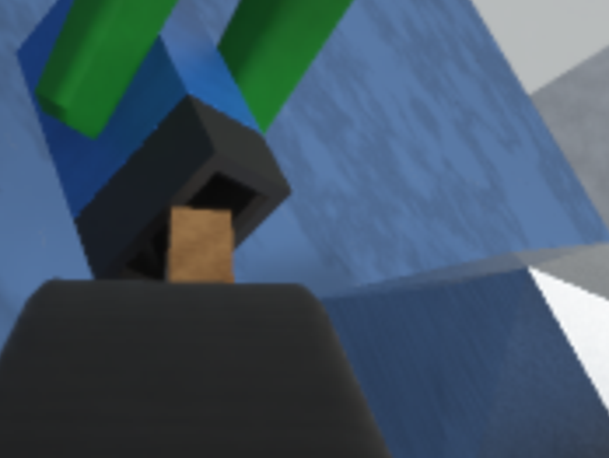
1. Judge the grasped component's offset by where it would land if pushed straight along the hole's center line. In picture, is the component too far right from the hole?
No
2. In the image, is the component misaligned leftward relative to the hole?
Yes
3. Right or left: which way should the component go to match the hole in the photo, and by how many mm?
Right, 1 mm
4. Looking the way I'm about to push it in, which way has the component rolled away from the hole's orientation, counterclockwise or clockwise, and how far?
Counterclockwise, 35°.
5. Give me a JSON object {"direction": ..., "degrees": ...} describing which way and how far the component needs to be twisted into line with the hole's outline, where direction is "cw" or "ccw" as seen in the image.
{"direction": "cw", "degrees": 35}
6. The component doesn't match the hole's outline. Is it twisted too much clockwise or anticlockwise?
anticlockwise
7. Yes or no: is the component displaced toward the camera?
No
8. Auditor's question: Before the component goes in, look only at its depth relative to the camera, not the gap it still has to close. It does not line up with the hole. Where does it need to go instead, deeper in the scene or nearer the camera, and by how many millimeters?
Nearer the camera, 1 mm
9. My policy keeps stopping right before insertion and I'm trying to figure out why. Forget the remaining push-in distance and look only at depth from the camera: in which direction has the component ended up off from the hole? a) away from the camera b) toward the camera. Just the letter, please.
a
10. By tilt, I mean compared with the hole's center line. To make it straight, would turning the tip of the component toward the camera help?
Yes
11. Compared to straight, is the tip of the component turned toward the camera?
No
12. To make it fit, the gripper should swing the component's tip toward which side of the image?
Left
